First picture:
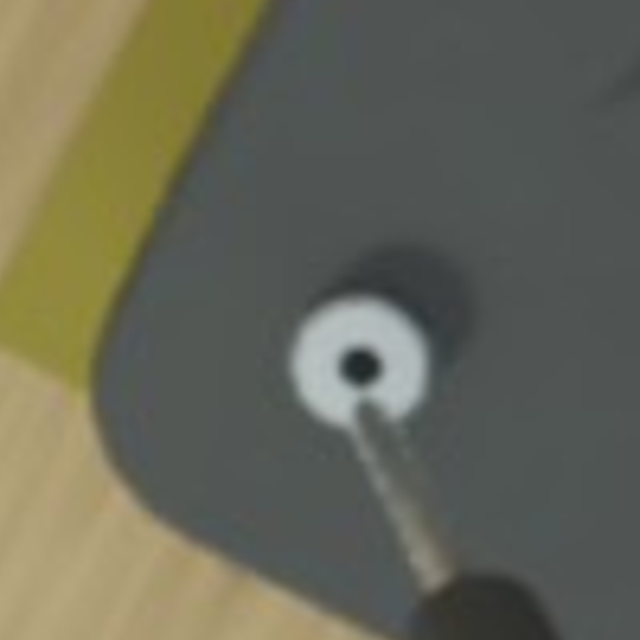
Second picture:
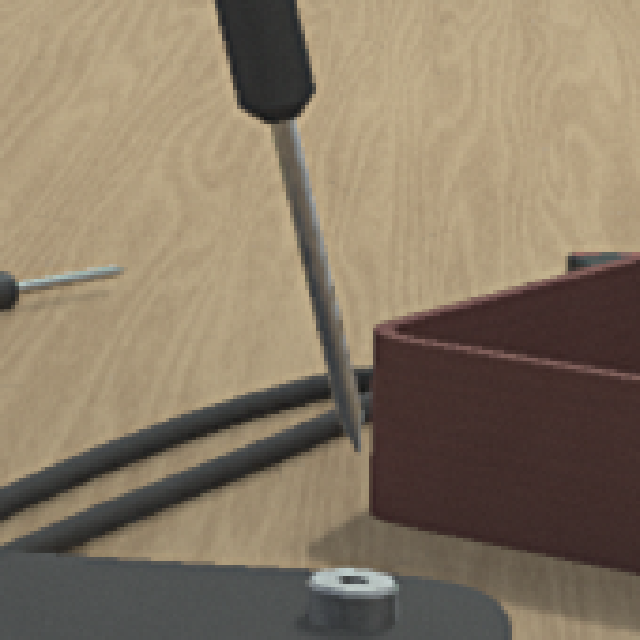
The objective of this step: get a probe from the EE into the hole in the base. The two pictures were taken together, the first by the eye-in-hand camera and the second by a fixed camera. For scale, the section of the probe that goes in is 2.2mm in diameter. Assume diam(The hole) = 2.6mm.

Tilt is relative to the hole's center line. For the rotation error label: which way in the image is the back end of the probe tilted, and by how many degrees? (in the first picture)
Right, 15°
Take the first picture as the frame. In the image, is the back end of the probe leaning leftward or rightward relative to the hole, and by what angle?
Rightward, 15°
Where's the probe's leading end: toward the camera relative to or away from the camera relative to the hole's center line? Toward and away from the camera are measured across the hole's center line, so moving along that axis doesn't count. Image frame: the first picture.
Toward
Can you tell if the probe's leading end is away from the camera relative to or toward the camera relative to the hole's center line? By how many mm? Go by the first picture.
Toward, 3 mm
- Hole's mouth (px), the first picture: (360, 367)
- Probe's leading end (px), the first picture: (359, 397)
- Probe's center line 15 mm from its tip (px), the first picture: (413, 507)
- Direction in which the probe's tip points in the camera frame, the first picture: [-0.26, -0.42, 0.87]
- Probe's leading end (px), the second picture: (358, 452)
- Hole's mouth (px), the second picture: (353, 579)
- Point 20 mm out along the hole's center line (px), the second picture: (358, 342)
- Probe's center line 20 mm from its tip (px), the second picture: (305, 222)
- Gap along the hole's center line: 11 mm
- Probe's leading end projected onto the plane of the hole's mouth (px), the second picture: (355, 588)
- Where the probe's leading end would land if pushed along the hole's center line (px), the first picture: (379, 325)
